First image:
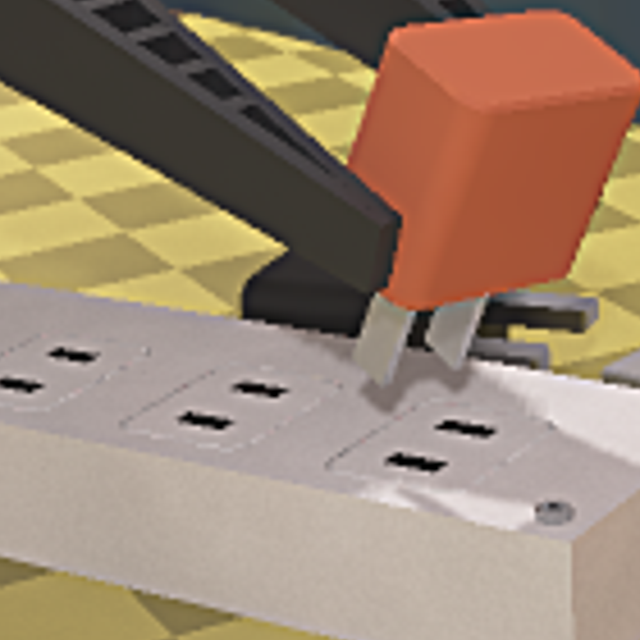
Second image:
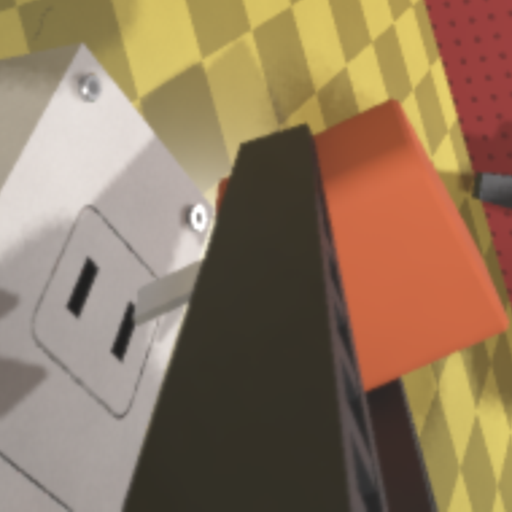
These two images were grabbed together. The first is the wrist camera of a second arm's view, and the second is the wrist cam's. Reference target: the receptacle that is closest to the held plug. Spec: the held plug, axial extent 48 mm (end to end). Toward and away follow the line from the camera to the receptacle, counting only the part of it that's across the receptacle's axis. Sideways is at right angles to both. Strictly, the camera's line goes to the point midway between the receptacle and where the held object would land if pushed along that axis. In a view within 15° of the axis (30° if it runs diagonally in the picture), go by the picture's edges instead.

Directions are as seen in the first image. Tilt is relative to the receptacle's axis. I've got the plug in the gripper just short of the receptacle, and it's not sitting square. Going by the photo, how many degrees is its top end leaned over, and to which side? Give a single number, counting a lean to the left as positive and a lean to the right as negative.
-20°
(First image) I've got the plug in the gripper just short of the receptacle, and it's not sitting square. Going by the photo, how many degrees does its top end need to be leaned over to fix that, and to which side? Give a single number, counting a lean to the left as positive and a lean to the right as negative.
20°
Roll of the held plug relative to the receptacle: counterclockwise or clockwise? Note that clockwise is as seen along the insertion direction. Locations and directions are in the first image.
Clockwise
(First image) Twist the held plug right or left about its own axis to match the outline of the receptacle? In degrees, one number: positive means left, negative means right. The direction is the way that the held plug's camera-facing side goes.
-16
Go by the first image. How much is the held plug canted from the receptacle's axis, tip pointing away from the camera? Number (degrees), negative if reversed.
14
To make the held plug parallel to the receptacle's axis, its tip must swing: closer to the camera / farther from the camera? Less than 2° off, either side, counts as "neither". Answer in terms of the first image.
Closer
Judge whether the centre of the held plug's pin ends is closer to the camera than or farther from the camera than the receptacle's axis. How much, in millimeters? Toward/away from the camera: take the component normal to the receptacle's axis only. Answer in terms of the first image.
Farther, 1 mm
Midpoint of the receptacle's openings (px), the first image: (441, 445)
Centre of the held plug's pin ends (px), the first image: (406, 364)
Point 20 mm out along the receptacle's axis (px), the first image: (433, 304)
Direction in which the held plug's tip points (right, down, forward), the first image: [-0.34, 0.69, 0.65]
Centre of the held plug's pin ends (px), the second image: (157, 340)
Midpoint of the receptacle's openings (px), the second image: (104, 309)
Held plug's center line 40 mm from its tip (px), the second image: (399, 230)
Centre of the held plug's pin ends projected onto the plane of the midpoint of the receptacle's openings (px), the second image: (99, 339)
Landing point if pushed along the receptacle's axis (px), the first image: (410, 443)
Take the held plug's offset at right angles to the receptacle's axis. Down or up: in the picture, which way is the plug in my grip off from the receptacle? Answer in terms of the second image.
down
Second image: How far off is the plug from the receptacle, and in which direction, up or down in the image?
4 mm down
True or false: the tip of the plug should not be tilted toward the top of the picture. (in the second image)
False
